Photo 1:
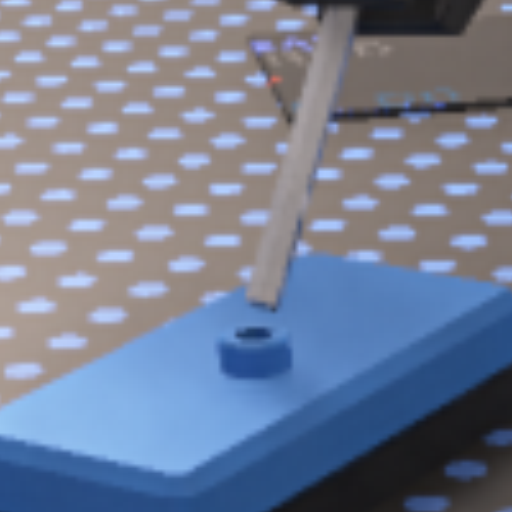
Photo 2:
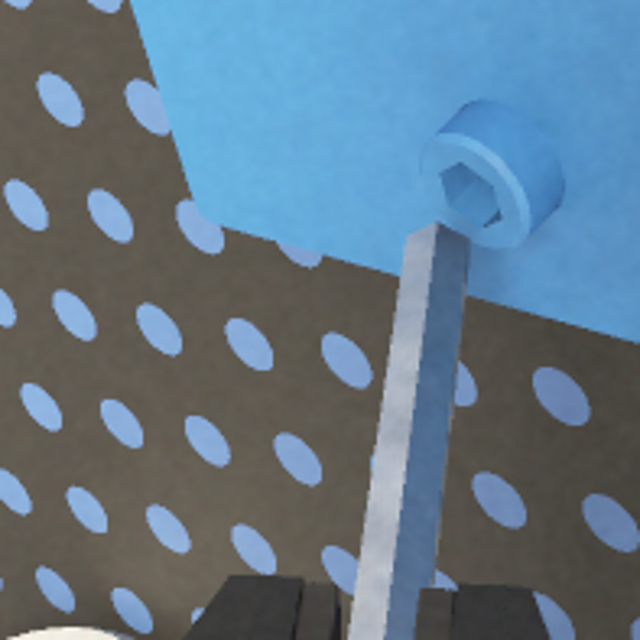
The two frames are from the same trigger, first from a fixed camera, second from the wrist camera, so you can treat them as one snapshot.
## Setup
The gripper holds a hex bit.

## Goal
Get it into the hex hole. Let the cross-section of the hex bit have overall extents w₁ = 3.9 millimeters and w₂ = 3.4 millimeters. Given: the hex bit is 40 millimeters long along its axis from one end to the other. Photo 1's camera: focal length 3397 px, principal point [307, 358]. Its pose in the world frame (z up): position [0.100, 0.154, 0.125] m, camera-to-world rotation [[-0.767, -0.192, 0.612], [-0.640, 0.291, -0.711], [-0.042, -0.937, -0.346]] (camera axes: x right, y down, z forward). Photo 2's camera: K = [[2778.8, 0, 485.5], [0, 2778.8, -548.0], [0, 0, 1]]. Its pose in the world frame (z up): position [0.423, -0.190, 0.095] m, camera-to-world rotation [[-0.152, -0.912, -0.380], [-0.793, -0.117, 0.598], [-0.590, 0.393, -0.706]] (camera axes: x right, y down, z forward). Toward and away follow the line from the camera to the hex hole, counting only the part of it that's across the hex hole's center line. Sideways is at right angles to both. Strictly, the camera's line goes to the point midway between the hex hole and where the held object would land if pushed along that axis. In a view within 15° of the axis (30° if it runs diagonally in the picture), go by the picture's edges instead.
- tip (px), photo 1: [261, 306]
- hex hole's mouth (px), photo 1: [253, 334]
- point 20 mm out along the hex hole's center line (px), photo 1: [244, 154]
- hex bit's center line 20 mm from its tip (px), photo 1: [310, 129]
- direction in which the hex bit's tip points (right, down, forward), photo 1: [-0.26, 0.95, -0.16]
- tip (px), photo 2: [437, 249]
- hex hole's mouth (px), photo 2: [470, 195]
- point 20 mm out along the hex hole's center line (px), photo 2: [236, 424]
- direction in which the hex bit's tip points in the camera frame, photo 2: [0.06, -0.32, 0.95]
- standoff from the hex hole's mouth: 3.4 mm
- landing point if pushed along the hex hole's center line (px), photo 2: [474, 213]
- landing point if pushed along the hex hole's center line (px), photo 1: [262, 336]
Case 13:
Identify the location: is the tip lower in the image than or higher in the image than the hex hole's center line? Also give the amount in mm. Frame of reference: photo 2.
0.8 mm lower
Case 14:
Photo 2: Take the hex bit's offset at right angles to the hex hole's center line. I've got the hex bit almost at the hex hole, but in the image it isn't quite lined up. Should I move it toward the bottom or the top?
top
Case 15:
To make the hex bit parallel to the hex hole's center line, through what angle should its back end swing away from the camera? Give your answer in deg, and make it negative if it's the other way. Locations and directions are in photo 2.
28
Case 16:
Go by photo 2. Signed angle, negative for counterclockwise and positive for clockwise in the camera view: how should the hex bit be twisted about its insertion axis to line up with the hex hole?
-13°
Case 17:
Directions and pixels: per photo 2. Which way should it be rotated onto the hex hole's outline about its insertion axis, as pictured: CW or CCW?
CCW
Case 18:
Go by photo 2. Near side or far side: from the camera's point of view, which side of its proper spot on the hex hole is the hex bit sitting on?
Far side
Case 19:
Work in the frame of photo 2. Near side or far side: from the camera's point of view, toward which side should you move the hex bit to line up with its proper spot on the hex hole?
Near side
